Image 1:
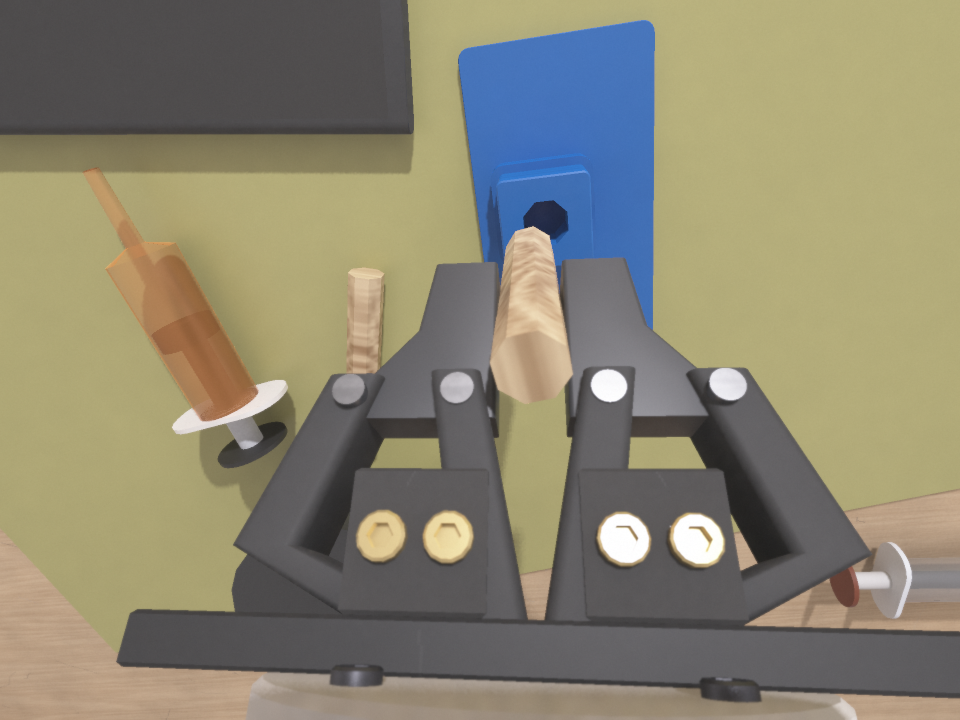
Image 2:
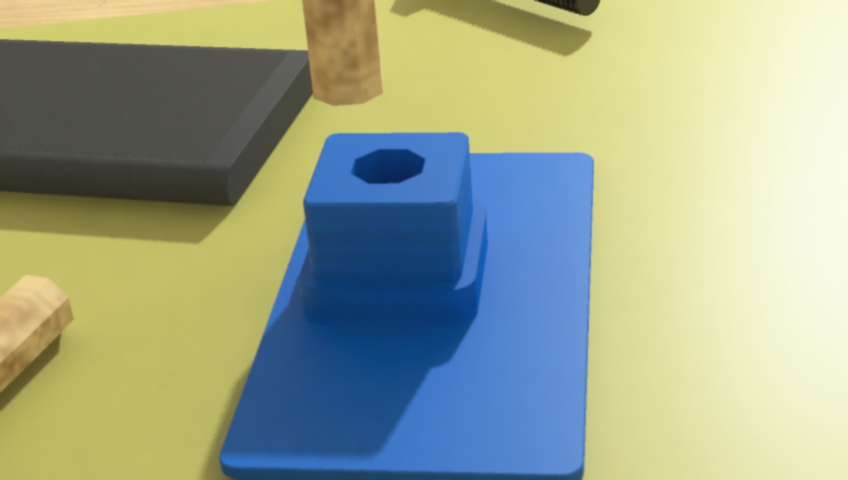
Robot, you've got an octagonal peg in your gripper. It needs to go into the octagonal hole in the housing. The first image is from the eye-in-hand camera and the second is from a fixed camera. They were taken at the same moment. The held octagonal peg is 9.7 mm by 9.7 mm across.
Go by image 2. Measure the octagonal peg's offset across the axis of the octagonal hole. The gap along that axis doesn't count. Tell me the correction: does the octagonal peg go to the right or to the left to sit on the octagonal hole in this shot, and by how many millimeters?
To the right, 4.5 millimeters

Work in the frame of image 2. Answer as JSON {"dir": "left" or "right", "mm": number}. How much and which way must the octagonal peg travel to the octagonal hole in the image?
{"dir": "right", "mm": 4.5}

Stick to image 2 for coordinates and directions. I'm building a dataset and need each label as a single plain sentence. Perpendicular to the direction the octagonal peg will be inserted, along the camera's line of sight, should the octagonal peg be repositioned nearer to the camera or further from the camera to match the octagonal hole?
It should be repositioned further from the camera.

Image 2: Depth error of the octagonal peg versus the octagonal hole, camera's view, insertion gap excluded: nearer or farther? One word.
nearer

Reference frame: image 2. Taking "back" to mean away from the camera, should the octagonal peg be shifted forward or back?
back
